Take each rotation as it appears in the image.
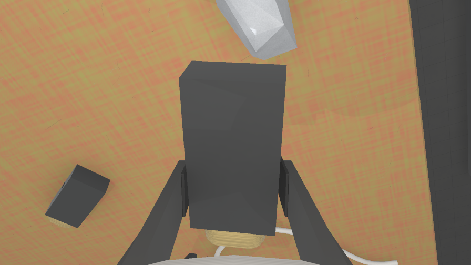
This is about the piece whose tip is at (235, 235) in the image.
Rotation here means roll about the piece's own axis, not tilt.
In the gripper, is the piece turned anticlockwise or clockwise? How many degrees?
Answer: 7.7 degrees clockwise
